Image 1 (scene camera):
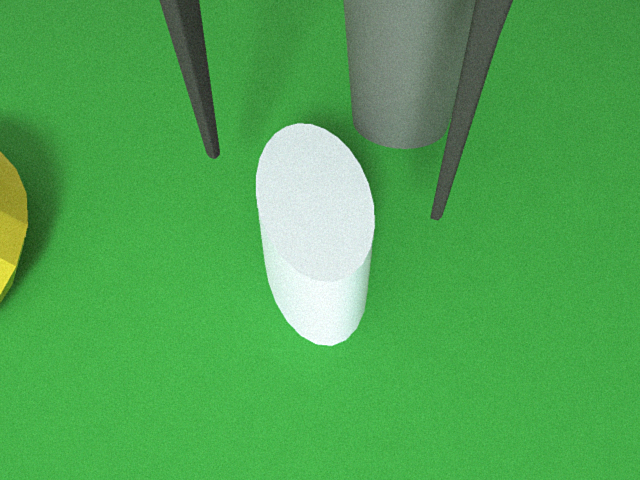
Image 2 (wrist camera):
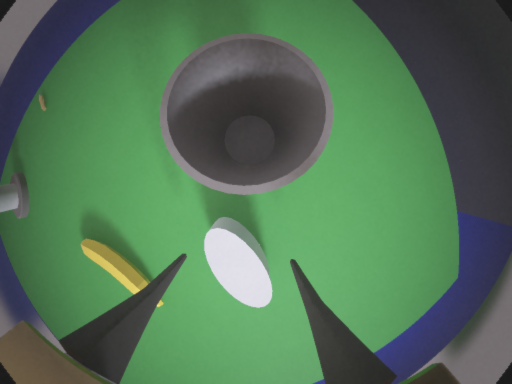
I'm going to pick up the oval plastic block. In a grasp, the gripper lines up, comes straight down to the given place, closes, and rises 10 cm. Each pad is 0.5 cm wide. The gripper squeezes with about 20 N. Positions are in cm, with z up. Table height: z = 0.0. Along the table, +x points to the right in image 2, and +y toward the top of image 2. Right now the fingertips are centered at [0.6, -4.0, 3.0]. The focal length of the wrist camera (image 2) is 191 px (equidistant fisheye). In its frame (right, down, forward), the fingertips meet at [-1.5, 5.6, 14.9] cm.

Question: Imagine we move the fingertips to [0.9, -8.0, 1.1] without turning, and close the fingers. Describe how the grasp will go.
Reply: It slips out as the fingers close.

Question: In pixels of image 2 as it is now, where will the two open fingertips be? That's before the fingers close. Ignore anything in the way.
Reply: [201, 282] and [287, 286]

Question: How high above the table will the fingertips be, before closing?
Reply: 1.1 cm
